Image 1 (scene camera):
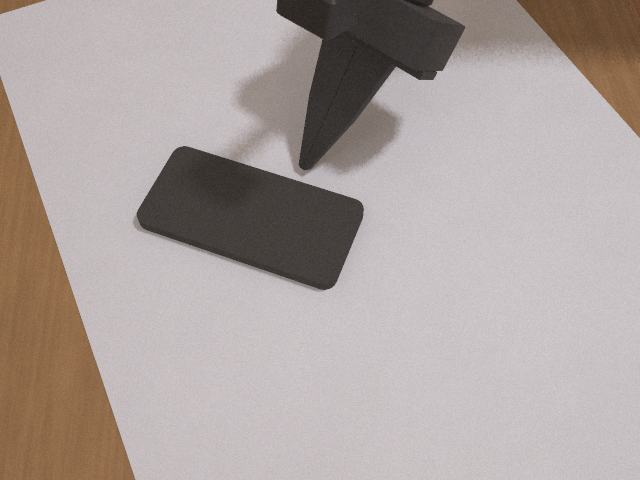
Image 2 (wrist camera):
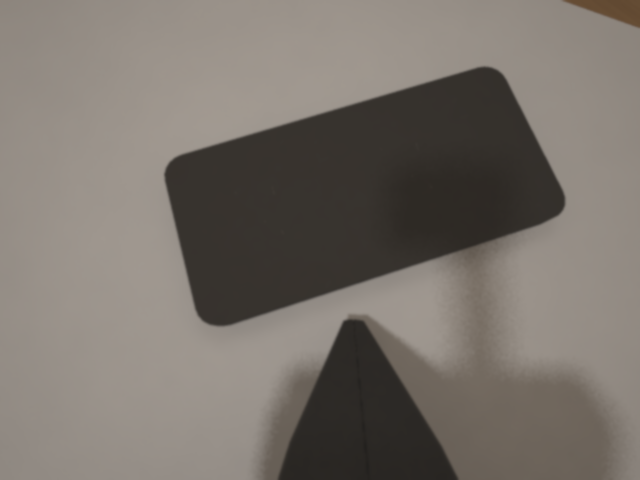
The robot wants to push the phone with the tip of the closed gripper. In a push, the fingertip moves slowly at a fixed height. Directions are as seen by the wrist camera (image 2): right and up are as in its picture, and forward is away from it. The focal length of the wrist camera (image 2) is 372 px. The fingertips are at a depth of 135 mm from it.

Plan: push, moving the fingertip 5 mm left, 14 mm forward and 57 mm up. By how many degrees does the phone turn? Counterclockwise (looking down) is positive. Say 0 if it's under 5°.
-19
